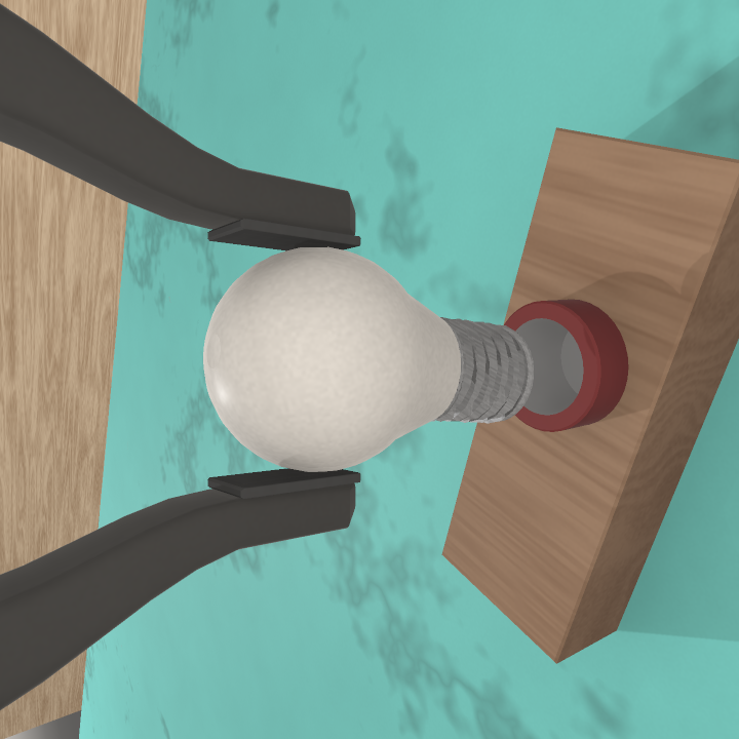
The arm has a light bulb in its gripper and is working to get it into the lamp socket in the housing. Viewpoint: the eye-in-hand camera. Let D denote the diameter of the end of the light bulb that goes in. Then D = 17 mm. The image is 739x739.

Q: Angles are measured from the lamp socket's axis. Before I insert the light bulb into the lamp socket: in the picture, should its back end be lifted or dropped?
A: Dropped

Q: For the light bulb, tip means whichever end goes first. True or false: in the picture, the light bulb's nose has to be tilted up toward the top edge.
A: True

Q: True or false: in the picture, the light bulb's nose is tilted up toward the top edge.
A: False
